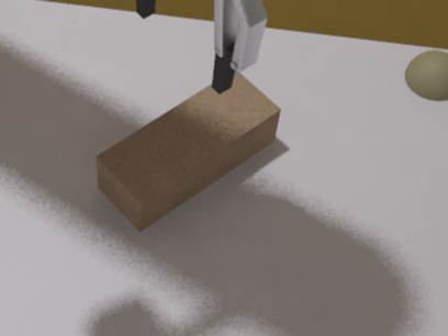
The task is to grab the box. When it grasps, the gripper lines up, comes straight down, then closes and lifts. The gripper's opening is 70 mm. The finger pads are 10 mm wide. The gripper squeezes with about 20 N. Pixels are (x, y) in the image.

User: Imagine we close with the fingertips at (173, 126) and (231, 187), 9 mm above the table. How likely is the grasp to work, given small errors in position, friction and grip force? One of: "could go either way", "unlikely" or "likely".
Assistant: likely
